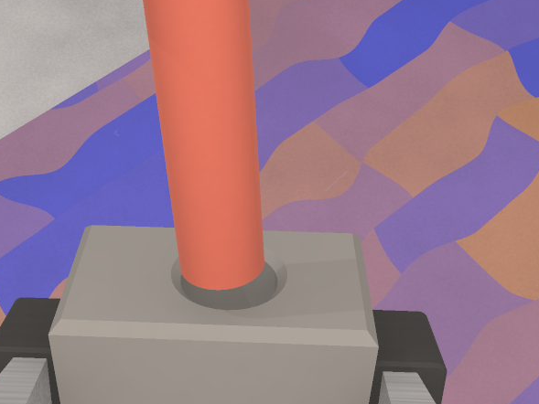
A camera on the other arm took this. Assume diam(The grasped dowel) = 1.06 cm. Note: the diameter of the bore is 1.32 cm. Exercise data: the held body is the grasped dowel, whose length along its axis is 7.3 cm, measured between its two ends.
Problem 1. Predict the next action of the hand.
Swing the grasped dowel's tail end 5° to the right, pivoting on its tip. Move the grasped dowel 4.5 mm away from the viewer. Then guide it straight in.
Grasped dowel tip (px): (222, 264)
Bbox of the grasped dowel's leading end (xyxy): [180, 240, 264, 289]
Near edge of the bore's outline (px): (228, 303)
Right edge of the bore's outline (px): (277, 272)
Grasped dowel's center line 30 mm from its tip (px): (198, 28)
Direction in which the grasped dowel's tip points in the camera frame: [0.08, 0.81, 0.59]
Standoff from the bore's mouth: 4.8 mm
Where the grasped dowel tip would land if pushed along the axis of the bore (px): (222, 293)
